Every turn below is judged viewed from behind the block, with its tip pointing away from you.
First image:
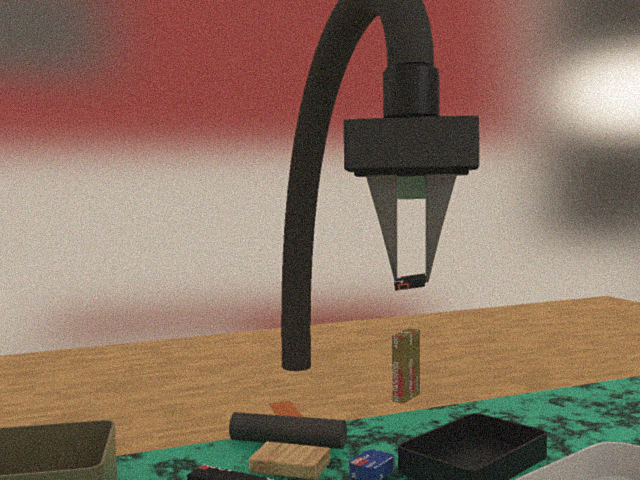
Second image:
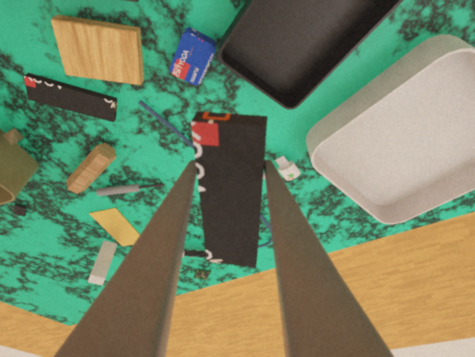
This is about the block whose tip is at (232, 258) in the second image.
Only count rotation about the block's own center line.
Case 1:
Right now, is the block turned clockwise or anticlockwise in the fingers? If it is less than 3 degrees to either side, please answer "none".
Clockwise
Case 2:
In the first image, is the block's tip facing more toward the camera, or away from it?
Toward
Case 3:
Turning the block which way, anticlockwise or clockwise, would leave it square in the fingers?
Anticlockwise
